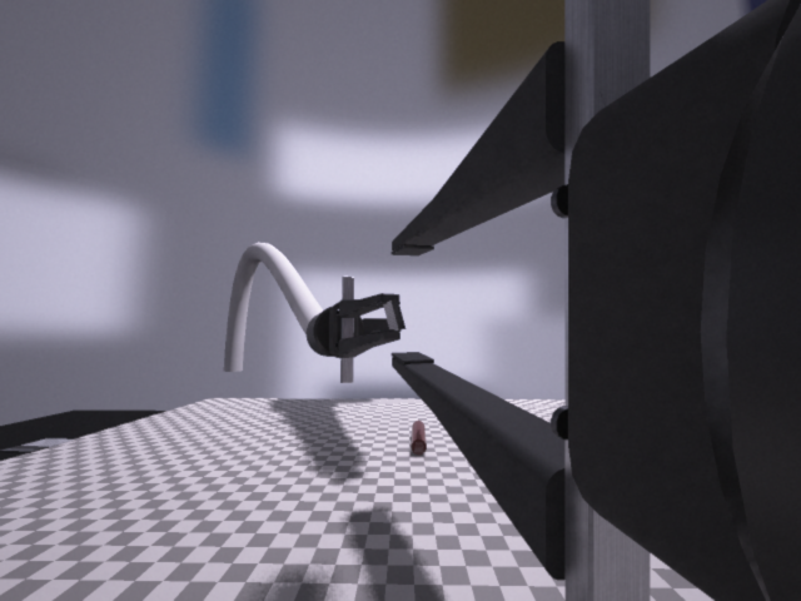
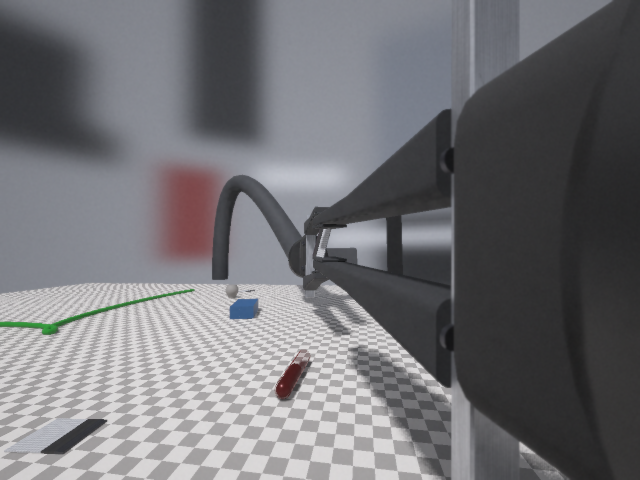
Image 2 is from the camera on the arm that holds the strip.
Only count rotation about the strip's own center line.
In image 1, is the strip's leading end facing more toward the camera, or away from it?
toward
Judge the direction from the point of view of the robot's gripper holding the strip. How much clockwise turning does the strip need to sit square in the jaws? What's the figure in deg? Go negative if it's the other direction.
-16
